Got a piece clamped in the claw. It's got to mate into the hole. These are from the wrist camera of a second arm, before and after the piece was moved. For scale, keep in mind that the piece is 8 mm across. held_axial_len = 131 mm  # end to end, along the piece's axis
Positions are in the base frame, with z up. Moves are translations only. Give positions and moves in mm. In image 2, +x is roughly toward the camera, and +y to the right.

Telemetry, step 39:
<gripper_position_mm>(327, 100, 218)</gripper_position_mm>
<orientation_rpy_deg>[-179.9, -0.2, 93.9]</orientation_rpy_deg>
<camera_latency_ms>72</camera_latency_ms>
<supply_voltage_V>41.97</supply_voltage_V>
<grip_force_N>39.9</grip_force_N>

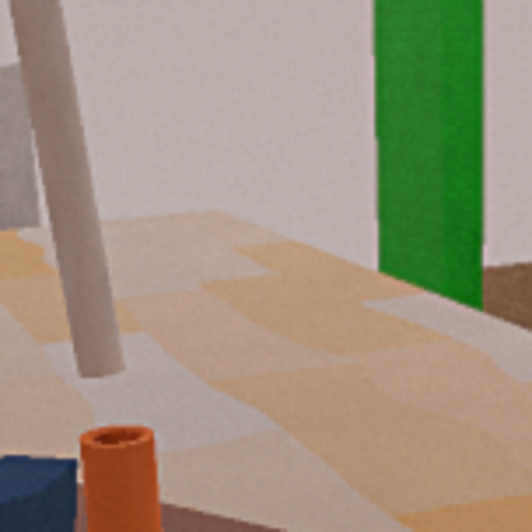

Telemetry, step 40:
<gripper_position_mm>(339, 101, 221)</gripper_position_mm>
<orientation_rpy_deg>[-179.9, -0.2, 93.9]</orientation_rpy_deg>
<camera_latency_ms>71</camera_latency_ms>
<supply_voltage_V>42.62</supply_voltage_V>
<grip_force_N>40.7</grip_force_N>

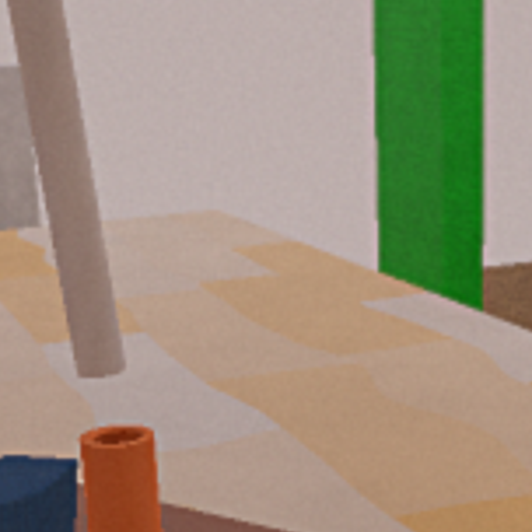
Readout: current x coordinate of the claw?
339
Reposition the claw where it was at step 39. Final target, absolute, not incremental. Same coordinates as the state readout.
(327, 100, 218)
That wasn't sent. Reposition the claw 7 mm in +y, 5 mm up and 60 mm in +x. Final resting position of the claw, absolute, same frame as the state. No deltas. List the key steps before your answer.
Now at (339, 101, 221)
Move by (60, 7, 5)
x: 339 + 60 = 399
y: 101 + 7 = 108
z: 221 + 5 = 226
=> (399, 108, 226)
